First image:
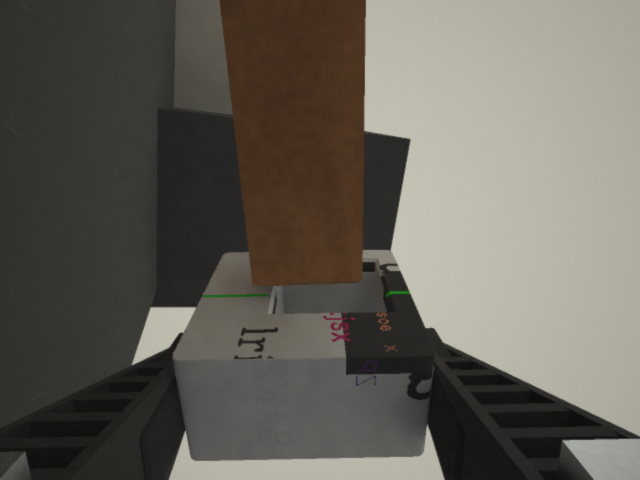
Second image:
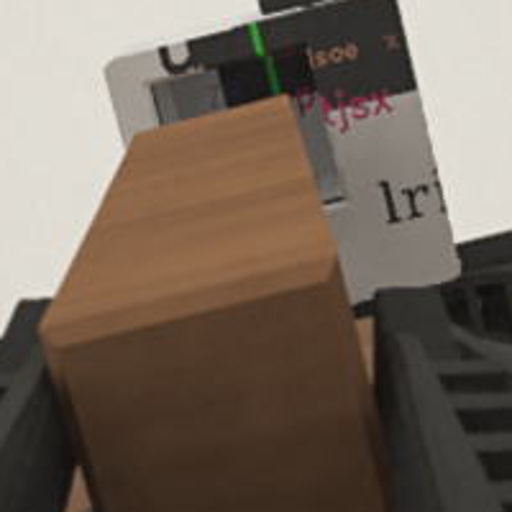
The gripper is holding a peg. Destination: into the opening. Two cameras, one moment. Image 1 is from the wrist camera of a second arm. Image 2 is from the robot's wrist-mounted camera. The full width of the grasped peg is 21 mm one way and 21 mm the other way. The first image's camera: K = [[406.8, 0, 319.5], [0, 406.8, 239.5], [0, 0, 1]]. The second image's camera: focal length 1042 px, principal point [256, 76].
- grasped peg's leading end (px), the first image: [308, 262]
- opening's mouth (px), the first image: [329, 282]
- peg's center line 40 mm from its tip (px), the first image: [298, 60]
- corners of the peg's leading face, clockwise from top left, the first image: [269, 245], [348, 242], [355, 283], [260, 286]
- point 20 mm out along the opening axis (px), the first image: [329, 190]
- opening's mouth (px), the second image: [247, 143]
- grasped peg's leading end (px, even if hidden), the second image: [231, 185]
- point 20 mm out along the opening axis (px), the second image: [242, 176]
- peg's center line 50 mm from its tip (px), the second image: [228, 323]
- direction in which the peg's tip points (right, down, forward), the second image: [-0.02, -0.14, 0.99]
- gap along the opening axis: 0.31 cm
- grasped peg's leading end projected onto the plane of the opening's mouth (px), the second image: [232, 180]
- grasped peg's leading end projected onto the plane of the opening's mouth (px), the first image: [308, 275]
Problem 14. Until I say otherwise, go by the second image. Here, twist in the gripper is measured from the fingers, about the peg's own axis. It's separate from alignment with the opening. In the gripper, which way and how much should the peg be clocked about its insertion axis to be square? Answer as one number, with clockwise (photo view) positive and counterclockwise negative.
13°
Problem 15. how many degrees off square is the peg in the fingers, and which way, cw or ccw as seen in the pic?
13° ccw
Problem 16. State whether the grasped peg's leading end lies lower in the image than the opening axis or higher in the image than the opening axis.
lower
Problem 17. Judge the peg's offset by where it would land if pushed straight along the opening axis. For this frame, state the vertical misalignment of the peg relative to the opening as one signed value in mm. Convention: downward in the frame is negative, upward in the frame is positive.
-5.2 mm
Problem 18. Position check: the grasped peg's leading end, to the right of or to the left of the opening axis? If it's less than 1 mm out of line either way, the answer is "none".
left
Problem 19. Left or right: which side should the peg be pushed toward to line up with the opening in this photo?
right
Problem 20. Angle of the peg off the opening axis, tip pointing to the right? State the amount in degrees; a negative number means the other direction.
-2
